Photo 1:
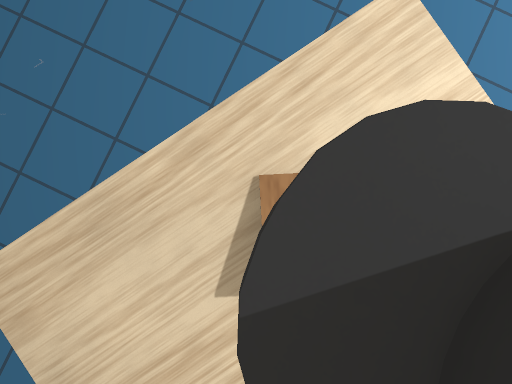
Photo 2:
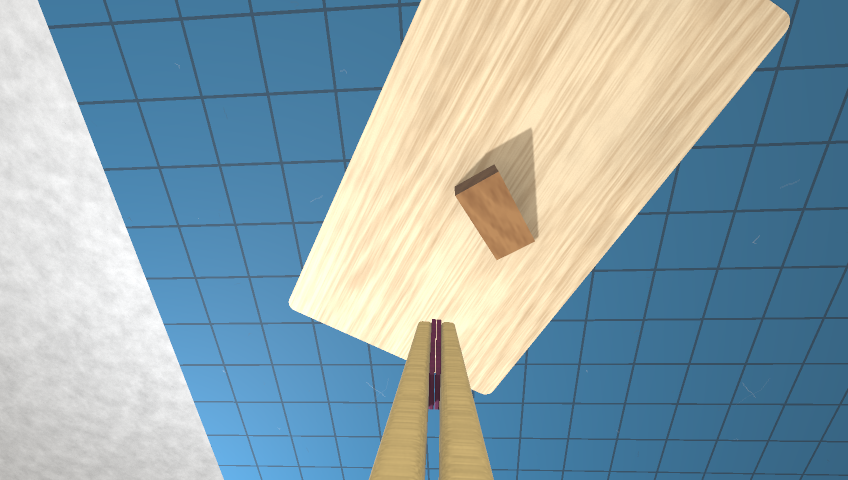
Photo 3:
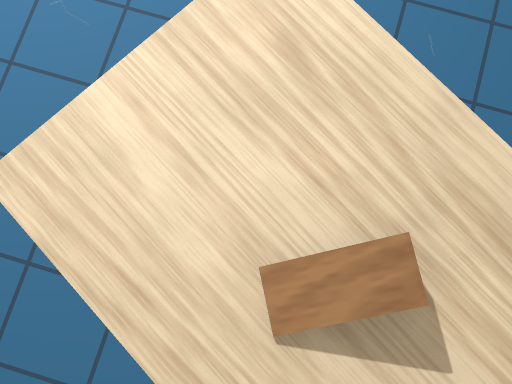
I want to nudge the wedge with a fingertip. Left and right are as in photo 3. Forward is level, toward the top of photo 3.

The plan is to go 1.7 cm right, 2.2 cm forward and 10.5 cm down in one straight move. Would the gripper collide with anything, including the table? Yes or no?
No
